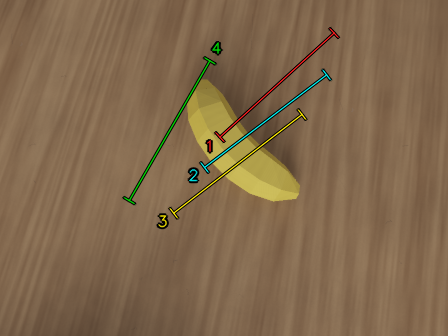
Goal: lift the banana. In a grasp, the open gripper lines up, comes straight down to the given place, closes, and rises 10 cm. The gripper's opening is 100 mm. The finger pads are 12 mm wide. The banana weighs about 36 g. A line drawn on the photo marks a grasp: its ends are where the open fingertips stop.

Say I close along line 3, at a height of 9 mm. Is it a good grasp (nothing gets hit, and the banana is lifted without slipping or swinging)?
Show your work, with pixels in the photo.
Open fingertips: (173, 213) and (302, 114)
Way in: clear.
The fingers overlap it by 15 mm from their tips.
Width at the pads: 29 mm
Once gripped, the pads press on it about 5° from head-on.
Weight: about 36 g
Center of mass: (233, 143), 12 mm horizontally from the middle of where it's gripped
The pads can hold that.
Answer: Yes
